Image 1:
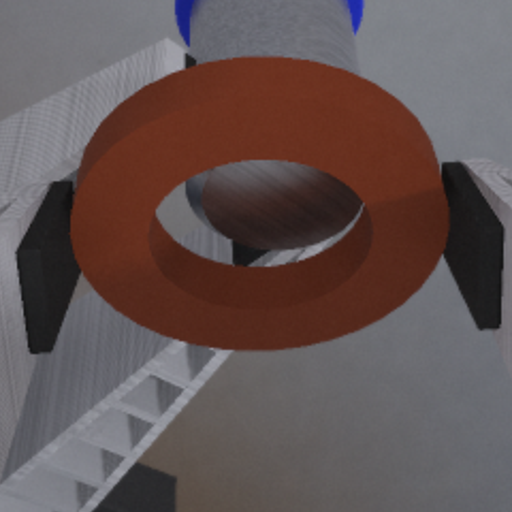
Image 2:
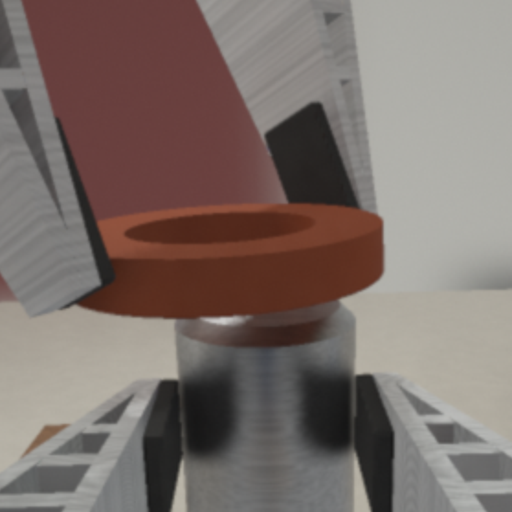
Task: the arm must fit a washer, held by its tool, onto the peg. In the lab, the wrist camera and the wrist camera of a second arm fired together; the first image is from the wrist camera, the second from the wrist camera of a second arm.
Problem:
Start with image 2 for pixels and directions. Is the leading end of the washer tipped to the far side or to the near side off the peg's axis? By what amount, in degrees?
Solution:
1 degree to the near side
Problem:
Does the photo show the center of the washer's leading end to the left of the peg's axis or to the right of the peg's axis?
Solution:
Left
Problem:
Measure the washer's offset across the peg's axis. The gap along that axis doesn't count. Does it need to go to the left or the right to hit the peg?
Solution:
right
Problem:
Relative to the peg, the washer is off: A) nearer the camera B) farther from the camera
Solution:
B
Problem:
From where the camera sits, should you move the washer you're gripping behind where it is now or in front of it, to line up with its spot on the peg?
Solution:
In front
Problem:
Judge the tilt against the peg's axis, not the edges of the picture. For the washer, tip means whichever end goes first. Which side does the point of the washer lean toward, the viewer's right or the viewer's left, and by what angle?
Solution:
The viewer's right, 2°
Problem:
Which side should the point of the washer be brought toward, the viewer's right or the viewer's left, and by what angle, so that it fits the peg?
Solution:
The viewer's left, 2°
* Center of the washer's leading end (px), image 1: (259, 197)
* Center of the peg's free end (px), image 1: (283, 198)
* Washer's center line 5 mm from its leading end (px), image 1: (260, 230)
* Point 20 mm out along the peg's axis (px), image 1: (293, 338)
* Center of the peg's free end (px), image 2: (264, 304)
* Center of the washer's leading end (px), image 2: (224, 276)
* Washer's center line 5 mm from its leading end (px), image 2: (221, 238)
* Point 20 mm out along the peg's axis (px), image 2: (260, 148)
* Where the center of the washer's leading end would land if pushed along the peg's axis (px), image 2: (225, 303)
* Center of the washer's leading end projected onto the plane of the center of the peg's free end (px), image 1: (258, 174)
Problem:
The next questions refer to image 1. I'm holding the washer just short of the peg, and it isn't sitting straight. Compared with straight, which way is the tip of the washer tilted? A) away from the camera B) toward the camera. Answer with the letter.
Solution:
A
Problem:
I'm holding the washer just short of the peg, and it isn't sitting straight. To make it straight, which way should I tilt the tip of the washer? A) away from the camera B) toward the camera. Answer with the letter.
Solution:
B
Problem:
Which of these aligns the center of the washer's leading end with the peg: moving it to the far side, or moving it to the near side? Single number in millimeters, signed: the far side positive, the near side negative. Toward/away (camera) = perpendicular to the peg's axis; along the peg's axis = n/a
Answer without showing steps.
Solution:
4.5
